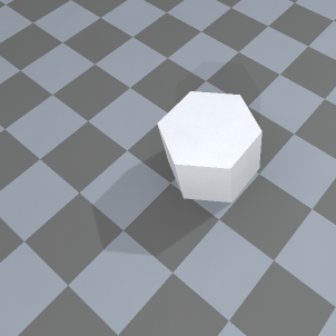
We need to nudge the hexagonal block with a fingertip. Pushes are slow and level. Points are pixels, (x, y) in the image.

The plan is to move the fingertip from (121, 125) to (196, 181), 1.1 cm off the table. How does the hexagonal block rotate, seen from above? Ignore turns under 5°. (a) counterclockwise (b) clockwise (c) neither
a
